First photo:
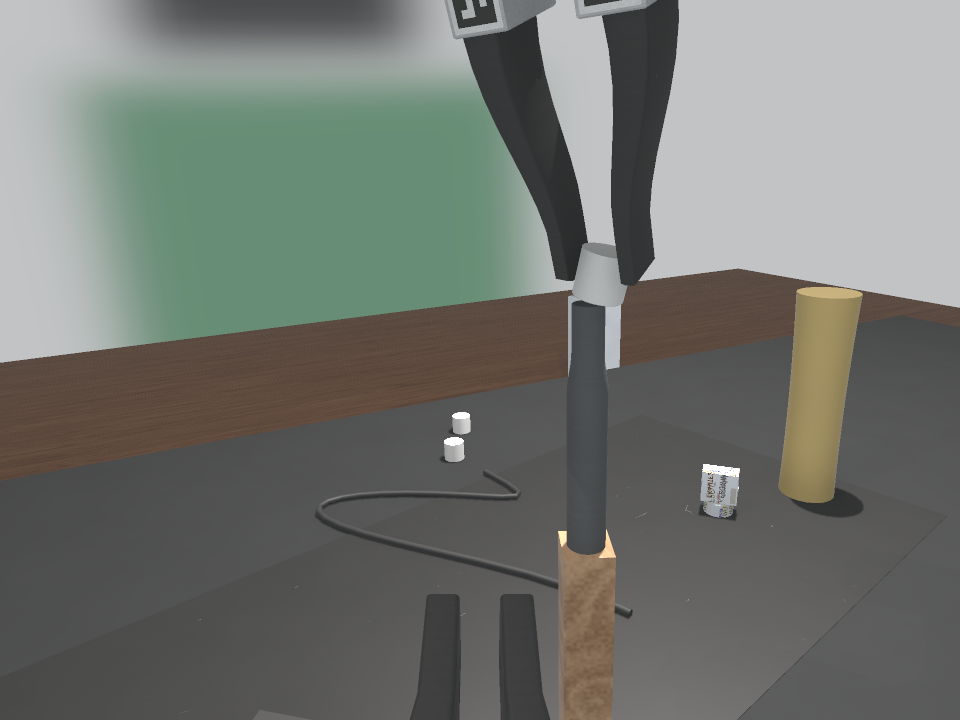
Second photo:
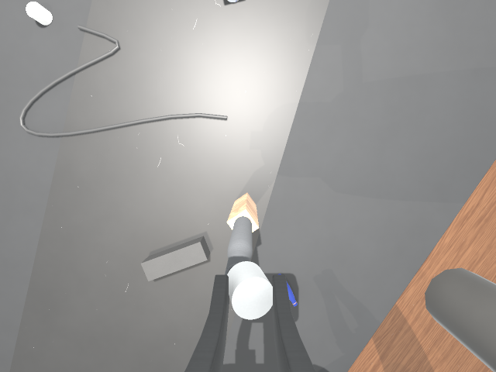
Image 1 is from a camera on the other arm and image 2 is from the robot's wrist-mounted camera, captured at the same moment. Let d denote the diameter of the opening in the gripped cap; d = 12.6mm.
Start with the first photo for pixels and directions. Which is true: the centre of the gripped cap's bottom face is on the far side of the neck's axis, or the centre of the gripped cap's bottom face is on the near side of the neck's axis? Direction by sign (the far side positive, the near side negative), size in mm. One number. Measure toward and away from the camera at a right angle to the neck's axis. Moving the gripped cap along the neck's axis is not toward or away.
-2.0
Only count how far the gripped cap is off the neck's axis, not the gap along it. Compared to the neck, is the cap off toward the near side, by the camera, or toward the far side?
Toward the near side, 2.0 mm.
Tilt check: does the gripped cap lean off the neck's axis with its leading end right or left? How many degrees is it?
left, 12.1°
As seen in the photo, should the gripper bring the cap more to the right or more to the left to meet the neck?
It should bring it more to the left.
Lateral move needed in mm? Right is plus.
-2.8 mm
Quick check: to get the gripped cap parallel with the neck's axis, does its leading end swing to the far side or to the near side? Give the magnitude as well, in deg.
near side, 6.2°
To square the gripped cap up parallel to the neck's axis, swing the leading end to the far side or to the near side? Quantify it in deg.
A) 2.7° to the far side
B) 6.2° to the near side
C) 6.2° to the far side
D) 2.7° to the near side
B
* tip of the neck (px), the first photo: x=588, y=303
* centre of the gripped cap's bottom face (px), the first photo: x=597, y=297
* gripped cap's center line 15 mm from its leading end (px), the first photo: x=608, y=252
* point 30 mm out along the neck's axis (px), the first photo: x=589, y=209
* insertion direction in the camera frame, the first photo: [0.04, 0.96, 0.29]
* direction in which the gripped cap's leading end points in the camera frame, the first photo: [-0.15, 0.90, 0.42]
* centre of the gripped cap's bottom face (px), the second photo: x=244, y=279
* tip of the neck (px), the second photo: x=237, y=275
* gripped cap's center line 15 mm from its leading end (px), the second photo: x=253, y=297
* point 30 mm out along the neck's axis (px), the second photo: x=232, y=316
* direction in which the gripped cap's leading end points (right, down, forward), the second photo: [-0.23, -0.09, 0.97]
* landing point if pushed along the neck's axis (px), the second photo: x=244, y=277
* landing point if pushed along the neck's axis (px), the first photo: x=597, y=304
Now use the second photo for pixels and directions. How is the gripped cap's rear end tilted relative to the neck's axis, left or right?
right
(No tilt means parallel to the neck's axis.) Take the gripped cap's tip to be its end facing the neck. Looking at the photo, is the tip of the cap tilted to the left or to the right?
To the left.
